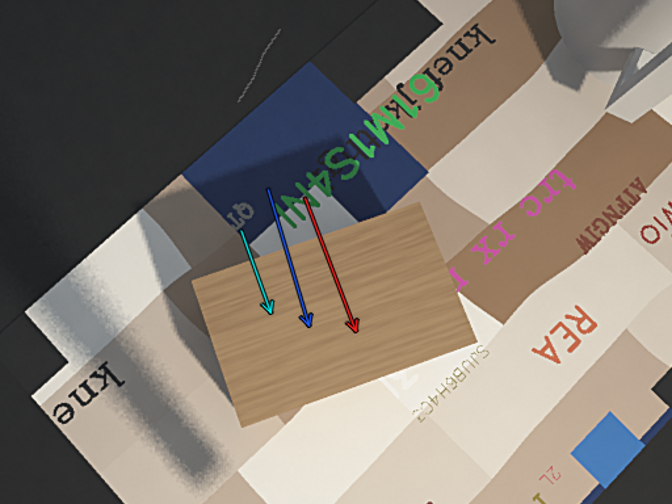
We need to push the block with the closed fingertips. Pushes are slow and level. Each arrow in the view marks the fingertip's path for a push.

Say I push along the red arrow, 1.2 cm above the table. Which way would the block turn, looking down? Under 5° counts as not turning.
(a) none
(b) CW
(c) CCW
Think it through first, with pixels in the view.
The push goes from [305, 198] to [355, 331].
In the view, it goes mostly down.
The center of mass is at [327, 317].
The push's line passes right of the center of mass.
Pushing down, right of the center of mass, turns it clockwise.
Answer: b
